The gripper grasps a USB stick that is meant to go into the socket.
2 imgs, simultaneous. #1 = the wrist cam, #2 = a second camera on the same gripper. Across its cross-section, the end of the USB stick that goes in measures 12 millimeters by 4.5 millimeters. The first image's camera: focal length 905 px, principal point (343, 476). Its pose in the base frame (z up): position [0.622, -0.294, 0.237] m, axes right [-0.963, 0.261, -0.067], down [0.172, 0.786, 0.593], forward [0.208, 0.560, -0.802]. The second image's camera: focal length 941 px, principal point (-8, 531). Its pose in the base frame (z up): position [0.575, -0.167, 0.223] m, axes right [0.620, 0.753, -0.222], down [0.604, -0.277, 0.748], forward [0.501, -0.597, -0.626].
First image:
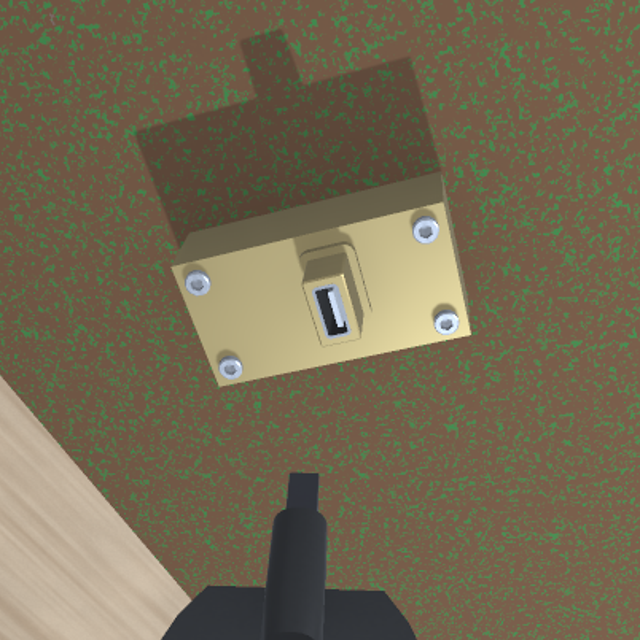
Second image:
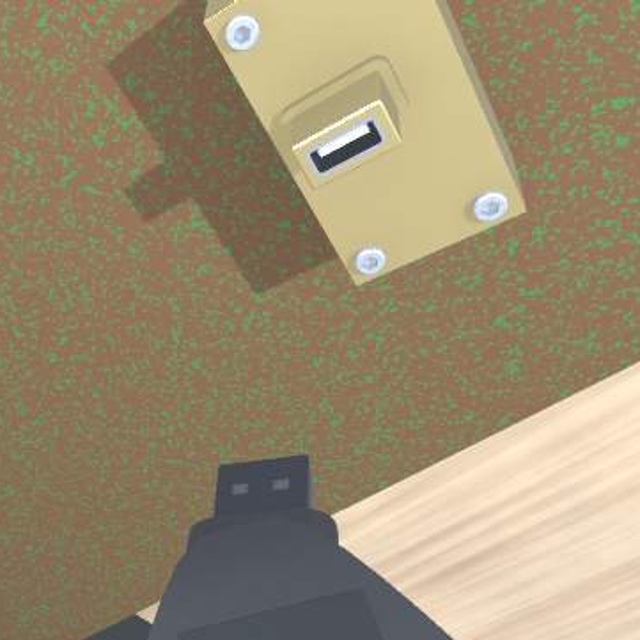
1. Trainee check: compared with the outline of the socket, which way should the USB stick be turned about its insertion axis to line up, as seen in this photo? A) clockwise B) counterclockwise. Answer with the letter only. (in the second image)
B
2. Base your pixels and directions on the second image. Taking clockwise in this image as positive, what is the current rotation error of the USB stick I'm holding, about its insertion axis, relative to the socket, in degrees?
+17.0°
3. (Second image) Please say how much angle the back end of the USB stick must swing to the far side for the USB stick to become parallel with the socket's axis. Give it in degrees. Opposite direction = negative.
+3.3
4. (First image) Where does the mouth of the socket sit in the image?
(331, 311)
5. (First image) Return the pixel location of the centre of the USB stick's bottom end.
(304, 502)
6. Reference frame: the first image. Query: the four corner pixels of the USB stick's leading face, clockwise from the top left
(289, 471), (319, 472), (317, 532), (289, 531)
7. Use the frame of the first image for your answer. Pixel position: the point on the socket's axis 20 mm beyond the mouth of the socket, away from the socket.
(324, 351)
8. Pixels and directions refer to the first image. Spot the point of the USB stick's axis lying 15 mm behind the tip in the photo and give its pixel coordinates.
(299, 568)
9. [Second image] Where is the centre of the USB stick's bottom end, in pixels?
(265, 470)
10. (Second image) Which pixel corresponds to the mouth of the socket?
(345, 147)
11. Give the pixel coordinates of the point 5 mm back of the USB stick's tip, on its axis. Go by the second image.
(263, 495)
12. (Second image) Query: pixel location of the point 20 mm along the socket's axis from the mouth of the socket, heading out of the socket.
(346, 202)
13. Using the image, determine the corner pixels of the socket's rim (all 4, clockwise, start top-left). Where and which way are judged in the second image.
(308, 153), (372, 119), (382, 141), (320, 174)
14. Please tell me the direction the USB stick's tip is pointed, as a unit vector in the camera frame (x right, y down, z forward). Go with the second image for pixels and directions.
[0.23, -0.71, 0.67]
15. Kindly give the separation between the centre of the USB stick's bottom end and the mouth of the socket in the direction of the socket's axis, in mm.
88.9
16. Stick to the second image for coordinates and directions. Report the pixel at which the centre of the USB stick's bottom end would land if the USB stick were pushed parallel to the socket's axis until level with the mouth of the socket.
(283, 151)
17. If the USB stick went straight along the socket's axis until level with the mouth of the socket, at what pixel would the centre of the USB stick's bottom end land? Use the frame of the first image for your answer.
(342, 269)
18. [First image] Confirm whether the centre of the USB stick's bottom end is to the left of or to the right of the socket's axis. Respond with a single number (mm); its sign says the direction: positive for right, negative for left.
+0.9
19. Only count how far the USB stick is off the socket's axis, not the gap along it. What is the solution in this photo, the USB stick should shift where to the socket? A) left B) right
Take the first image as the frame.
A
